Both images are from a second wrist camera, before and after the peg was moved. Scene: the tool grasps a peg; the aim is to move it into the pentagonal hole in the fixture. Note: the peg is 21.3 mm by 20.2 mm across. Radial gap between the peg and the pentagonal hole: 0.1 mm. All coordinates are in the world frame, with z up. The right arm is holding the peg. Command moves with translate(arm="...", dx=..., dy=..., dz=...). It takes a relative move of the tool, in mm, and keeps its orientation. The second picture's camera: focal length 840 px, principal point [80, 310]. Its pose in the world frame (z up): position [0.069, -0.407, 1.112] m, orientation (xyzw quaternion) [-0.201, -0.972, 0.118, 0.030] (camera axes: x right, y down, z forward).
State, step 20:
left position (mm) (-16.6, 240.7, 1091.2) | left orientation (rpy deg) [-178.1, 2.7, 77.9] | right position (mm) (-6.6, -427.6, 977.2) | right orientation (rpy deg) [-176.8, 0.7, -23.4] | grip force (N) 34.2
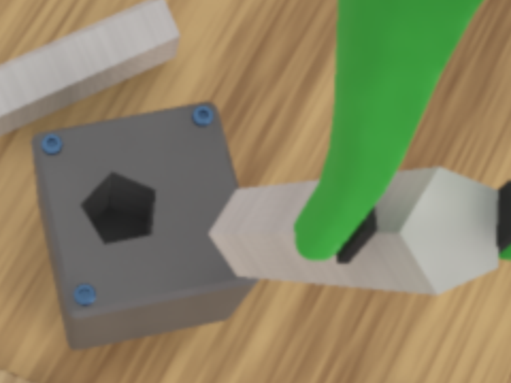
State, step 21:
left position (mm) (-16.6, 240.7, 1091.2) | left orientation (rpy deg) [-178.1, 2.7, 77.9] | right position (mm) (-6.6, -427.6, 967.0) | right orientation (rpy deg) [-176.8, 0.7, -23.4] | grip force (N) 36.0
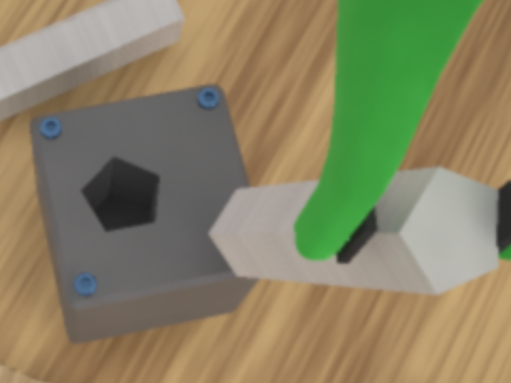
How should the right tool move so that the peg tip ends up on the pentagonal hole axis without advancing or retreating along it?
translate(arm="right", dx=22.1, dy=-25.2, dz=0.0)
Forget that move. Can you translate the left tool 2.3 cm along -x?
translate(arm="left", dx=-23.0, dy=0.0, dz=0.0)
